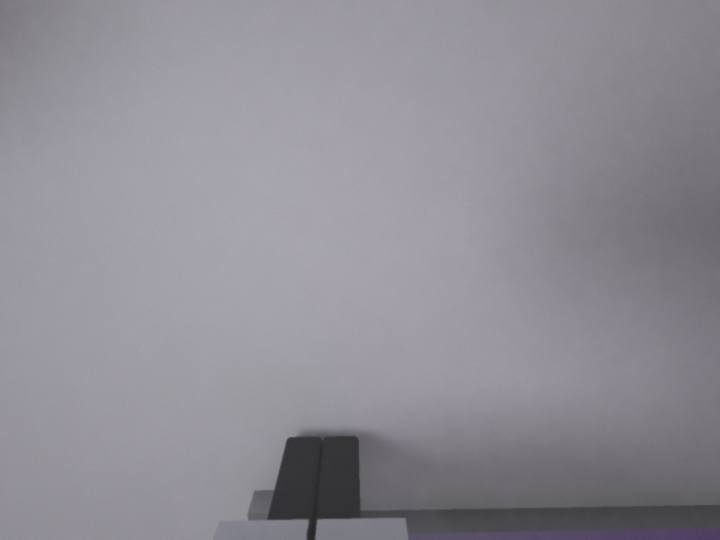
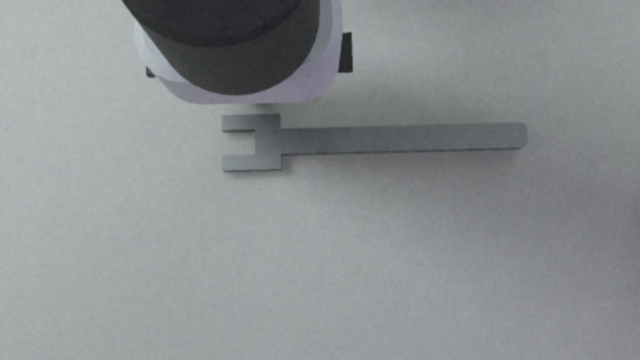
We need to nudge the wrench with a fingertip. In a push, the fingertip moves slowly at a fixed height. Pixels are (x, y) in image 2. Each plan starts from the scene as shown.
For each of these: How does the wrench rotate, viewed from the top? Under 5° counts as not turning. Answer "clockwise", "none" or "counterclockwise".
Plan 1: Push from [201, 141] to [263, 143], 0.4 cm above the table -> none
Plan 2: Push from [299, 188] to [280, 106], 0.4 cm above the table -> clockwise
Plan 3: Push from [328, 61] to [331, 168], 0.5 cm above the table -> counterclockwise
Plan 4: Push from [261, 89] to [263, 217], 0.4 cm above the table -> counterclockwise
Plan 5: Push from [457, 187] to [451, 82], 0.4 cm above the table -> counterclockwise
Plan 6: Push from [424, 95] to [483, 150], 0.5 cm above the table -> clockwise
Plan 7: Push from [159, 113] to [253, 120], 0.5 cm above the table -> none
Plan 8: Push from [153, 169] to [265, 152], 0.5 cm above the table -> none
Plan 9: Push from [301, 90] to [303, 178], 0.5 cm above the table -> counterclockwise
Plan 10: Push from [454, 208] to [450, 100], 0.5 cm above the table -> counterclockwise
